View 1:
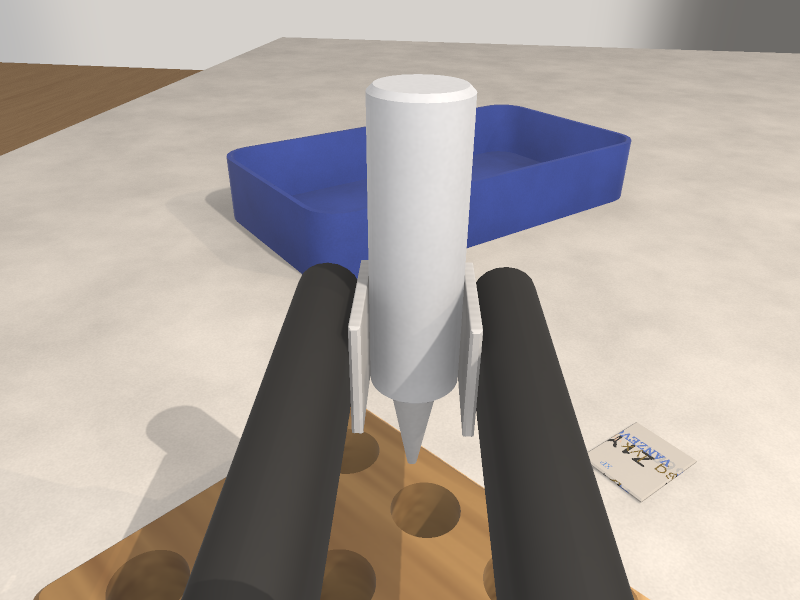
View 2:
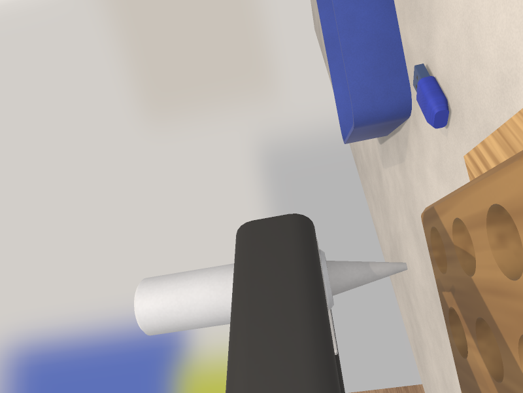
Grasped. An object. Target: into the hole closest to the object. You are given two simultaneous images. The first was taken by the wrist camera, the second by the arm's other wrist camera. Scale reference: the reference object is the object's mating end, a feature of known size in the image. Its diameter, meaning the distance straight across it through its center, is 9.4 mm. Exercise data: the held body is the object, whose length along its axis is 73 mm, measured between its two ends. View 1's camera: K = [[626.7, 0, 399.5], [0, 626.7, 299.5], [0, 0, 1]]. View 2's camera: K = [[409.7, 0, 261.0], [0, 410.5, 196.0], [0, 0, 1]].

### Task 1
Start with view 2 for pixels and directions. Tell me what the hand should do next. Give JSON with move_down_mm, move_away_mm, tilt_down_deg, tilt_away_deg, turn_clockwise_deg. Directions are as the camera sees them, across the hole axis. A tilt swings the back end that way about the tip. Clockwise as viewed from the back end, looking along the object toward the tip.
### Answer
{"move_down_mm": -2.5, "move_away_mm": -2.0, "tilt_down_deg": 0, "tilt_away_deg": 0, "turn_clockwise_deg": 0}
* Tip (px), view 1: [411, 460]
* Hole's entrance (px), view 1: [425, 508]
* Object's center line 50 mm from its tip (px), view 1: [417, 230]
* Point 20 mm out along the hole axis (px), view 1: [428, 437]
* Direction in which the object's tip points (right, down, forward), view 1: [-0.01, 0.87, 0.50]
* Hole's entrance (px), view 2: [463, 246]
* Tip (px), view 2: [406, 266]
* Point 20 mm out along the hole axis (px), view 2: [383, 259]
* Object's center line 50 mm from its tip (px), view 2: [222, 294]
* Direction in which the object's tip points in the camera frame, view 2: [0.97, -0.18, -0.14]
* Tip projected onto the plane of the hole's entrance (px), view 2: [463, 257]
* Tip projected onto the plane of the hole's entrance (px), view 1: [410, 510]
